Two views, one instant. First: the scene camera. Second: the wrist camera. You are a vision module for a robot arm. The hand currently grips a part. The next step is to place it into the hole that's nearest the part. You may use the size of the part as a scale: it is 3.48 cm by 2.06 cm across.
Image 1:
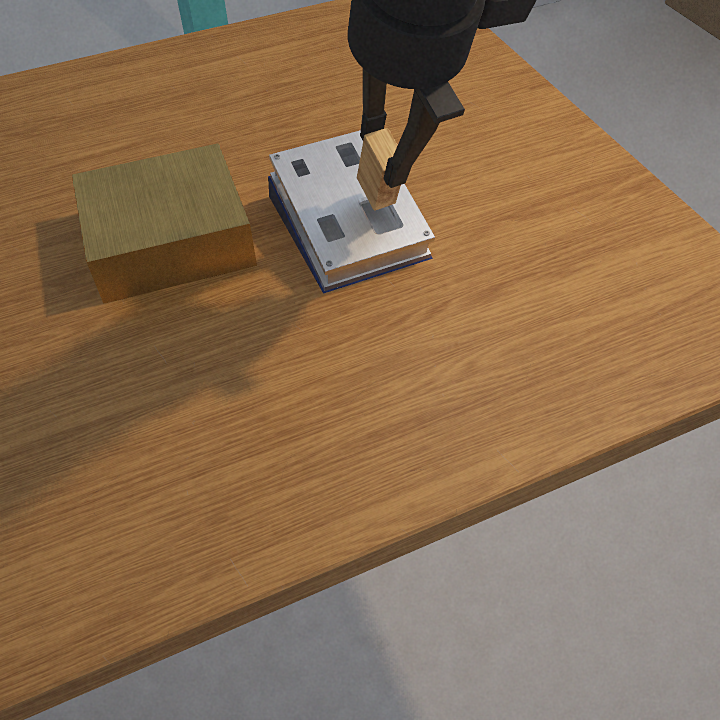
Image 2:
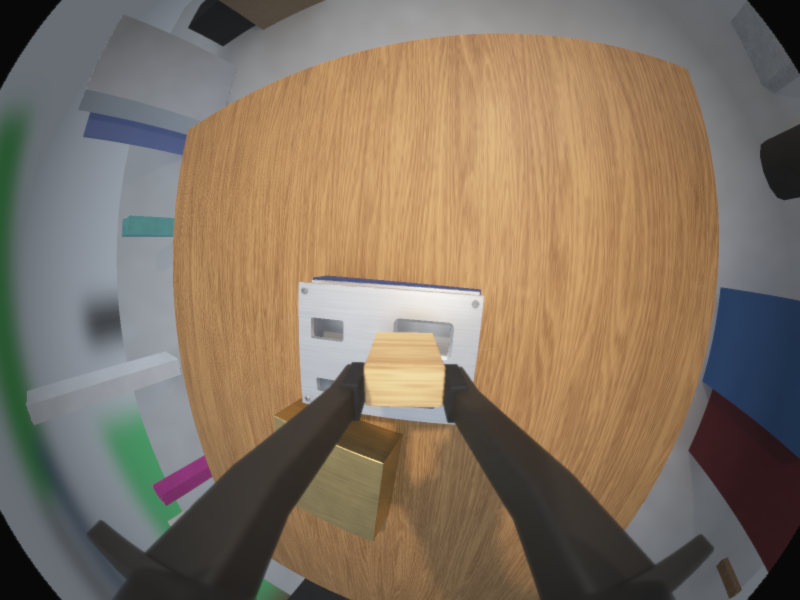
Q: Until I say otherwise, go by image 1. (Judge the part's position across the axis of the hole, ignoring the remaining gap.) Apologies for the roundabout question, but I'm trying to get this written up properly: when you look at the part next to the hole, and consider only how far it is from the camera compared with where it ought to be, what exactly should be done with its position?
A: Move it closer to the camera
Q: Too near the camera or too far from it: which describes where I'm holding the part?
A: Too far from it.
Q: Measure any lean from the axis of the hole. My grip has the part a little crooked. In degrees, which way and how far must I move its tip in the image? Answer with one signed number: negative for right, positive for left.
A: -4°
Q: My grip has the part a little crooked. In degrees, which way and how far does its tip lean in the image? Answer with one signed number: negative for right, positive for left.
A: 4°
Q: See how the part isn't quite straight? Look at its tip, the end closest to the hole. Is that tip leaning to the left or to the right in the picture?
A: Left
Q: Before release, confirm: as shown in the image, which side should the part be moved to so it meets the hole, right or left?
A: Right
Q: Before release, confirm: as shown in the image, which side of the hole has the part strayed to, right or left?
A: Left
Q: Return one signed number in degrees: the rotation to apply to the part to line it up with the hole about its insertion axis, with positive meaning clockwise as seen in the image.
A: 2
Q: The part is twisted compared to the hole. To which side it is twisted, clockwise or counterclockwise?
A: Counterclockwise
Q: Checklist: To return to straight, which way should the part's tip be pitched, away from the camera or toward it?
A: The tip should be pitched 6° toward the camera.
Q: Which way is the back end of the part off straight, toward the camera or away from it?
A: Toward the camera, by 6°.
